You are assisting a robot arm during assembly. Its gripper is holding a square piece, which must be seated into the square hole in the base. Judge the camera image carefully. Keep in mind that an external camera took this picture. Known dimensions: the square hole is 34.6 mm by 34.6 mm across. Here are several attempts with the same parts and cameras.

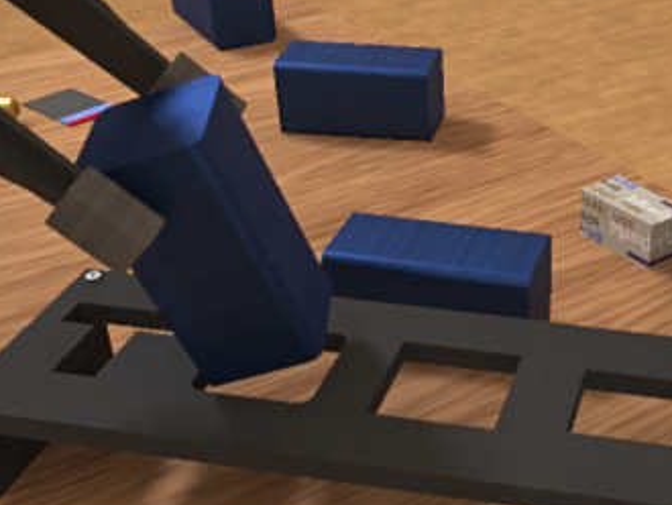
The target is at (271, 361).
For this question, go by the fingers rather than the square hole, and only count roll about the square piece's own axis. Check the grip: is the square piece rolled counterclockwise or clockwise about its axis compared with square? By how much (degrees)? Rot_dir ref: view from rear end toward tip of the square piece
counterclockwise, 16 degrees
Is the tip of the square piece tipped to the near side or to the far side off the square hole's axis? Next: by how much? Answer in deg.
far side, 3 degrees
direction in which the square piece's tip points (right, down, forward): [0.28, 0.71, 0.64]

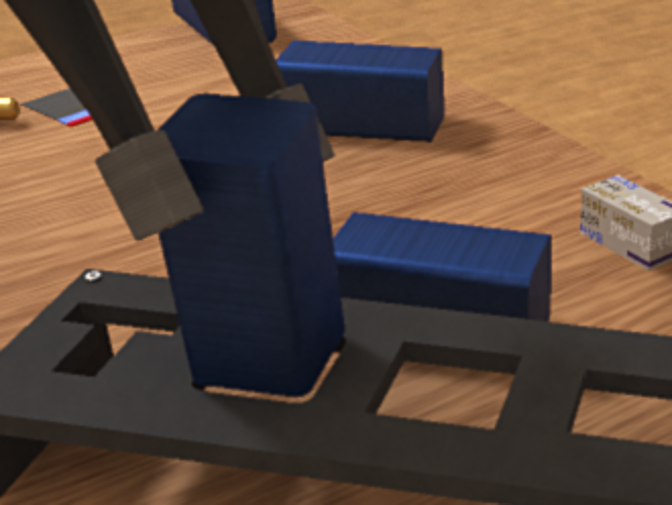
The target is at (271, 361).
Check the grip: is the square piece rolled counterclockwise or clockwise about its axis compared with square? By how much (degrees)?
counterclockwise, 16 degrees
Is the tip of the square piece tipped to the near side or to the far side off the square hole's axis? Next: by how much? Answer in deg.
far side, 3 degrees
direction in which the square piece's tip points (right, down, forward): [0.00, 0.79, 0.61]

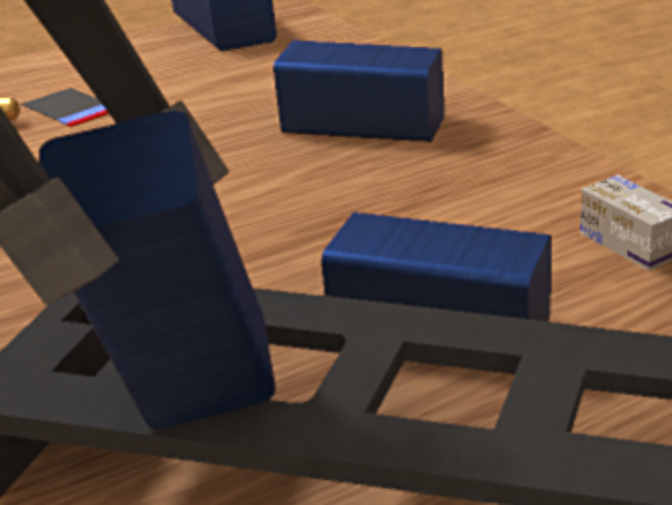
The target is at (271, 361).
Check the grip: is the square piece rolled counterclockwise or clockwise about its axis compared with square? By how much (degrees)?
counterclockwise, 26 degrees
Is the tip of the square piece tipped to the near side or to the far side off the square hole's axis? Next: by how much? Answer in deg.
far side, 14 degrees
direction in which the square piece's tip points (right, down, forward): [0.07, 0.64, 0.77]

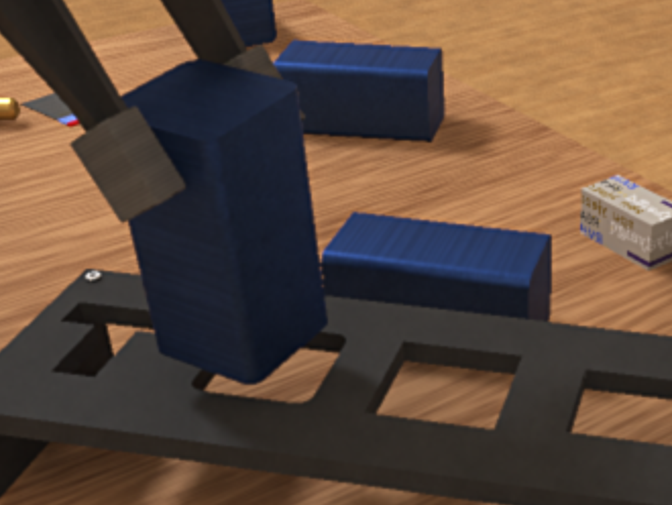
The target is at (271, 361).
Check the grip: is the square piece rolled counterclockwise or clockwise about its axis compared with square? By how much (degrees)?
clockwise, 1 degree
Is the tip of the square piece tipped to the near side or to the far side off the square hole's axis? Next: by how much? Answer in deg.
far side, 3 degrees
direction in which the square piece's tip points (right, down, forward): [0.00, 0.79, 0.61]

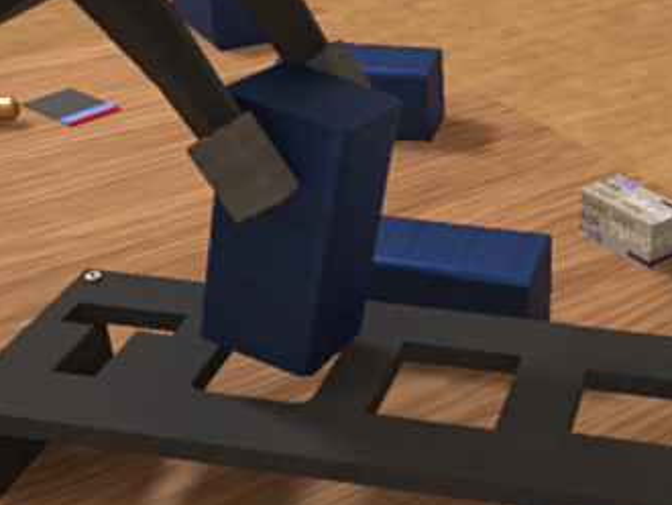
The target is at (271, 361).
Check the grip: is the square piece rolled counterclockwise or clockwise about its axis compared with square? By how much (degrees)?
clockwise, 1 degree
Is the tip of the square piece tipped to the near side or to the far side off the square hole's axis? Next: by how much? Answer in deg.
0 degrees
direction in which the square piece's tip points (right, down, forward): [-0.23, 0.84, 0.50]

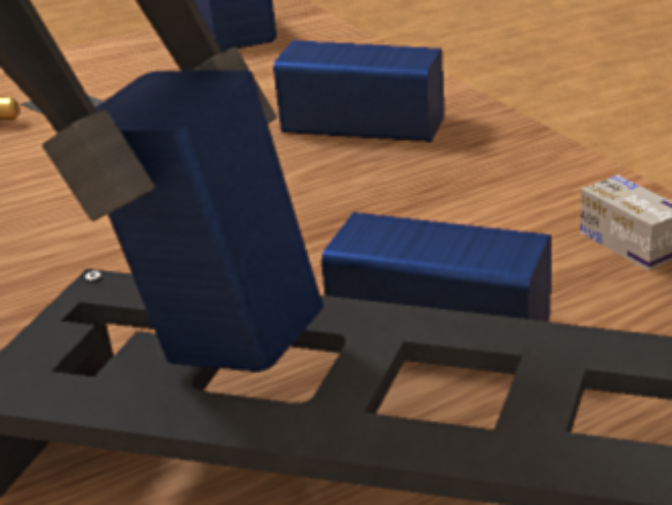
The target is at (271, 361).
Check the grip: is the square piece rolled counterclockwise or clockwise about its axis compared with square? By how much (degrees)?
counterclockwise, 6 degrees
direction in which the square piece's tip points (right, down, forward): [0.15, 0.81, 0.57]

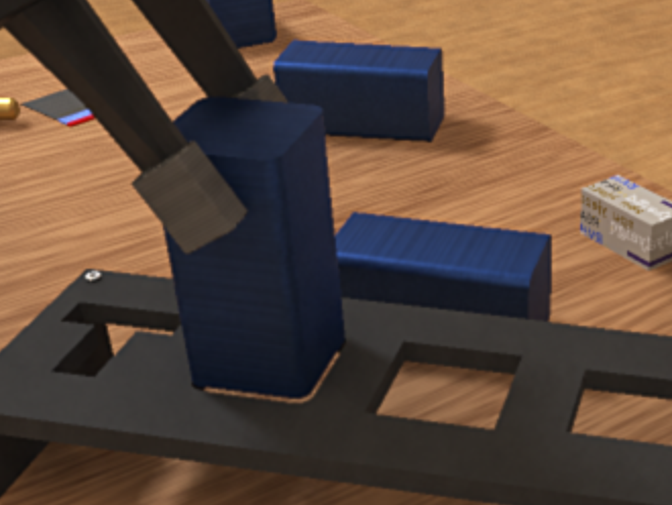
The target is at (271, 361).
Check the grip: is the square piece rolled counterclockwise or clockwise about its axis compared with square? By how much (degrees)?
0 degrees
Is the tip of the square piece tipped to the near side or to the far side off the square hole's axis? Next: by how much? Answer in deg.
0 degrees
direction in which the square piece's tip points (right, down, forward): [-0.01, 0.83, 0.56]

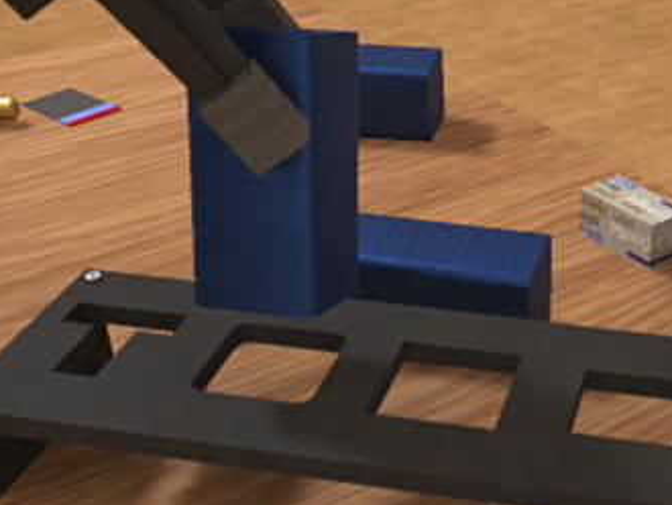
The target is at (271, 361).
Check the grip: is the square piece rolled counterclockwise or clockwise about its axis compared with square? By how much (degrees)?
clockwise, 24 degrees
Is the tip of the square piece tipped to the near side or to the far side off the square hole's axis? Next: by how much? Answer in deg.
near side, 16 degrees
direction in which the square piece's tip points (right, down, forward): [-0.05, 0.96, 0.29]
